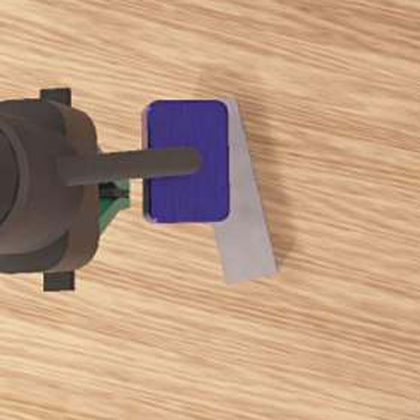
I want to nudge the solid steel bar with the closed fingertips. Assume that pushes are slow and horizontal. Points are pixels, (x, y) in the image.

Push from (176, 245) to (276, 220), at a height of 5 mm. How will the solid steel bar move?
It slides, and turns counterclockwise by about 45° (seen from above).
